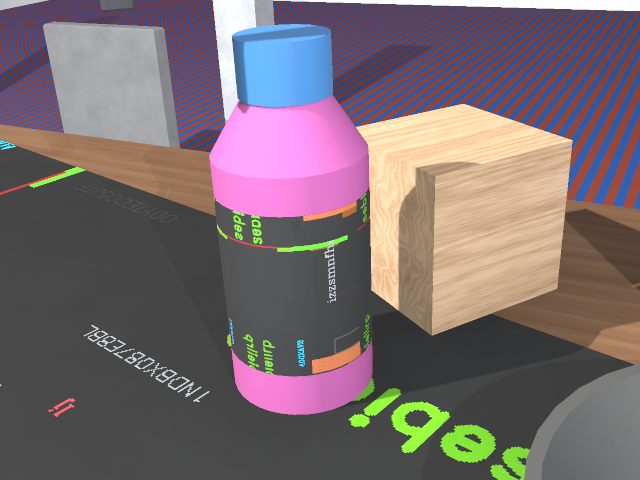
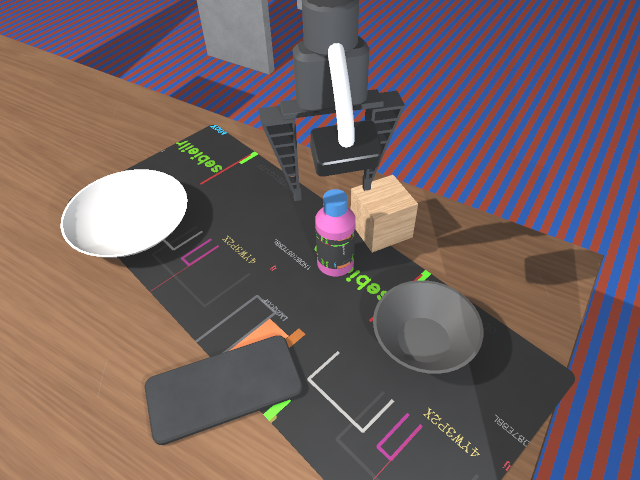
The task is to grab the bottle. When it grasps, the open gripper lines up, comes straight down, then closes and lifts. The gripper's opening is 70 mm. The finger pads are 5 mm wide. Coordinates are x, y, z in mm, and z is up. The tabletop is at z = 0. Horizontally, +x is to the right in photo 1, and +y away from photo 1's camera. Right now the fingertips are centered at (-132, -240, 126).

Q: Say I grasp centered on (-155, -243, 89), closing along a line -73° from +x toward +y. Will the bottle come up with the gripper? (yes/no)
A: no
